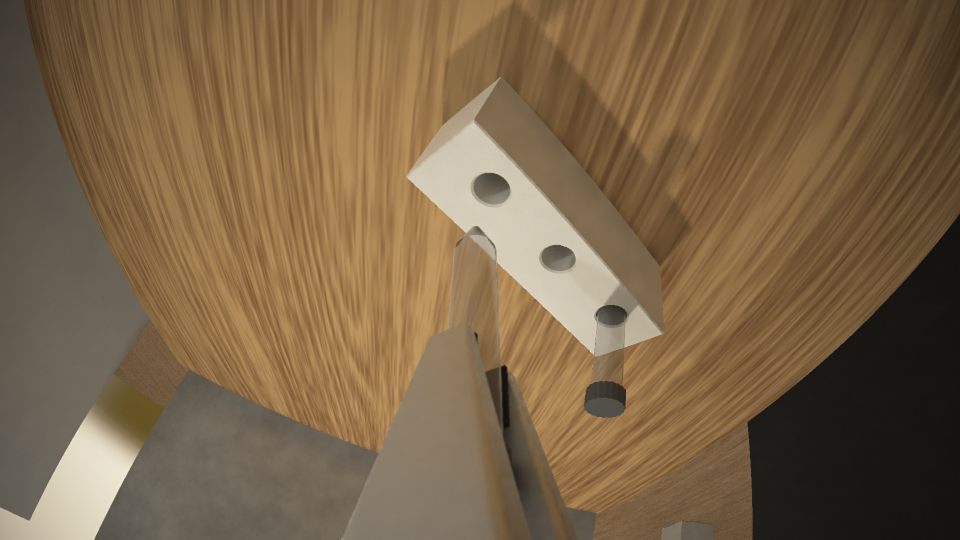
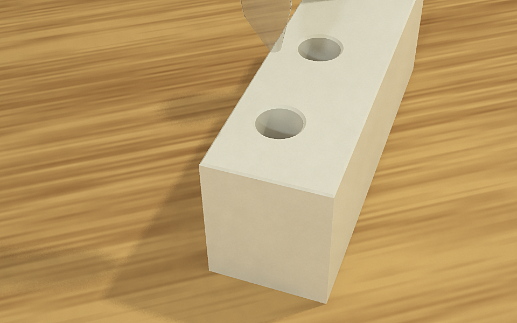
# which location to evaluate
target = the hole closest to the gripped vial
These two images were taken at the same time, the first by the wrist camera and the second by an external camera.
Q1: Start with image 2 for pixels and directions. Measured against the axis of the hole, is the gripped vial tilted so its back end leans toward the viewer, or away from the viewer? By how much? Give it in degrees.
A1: Away, 10.6 degrees

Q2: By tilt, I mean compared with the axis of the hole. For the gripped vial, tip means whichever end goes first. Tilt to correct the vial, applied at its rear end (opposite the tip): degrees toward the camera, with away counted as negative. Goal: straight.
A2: 10.6°
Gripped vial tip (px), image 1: (475, 229)
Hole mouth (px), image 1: (491, 190)
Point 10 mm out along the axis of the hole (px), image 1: (484, 206)
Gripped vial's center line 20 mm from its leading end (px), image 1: (474, 273)
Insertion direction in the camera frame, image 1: [0.24, -0.68, 0.69]
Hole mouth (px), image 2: (279, 121)
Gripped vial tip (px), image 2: (275, 49)
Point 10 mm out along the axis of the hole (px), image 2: (279, 92)
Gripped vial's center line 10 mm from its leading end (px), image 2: (268, 12)
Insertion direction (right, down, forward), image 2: [0.01, 0.73, 0.68]
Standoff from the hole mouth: 23.4 mm
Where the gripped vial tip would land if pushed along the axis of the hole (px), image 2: (275, 121)
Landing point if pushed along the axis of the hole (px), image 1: (492, 188)

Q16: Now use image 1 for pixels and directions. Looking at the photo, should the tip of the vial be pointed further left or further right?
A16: It should be pointed further right.

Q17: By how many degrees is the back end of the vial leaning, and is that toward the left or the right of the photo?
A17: 11.8°, toward the right.
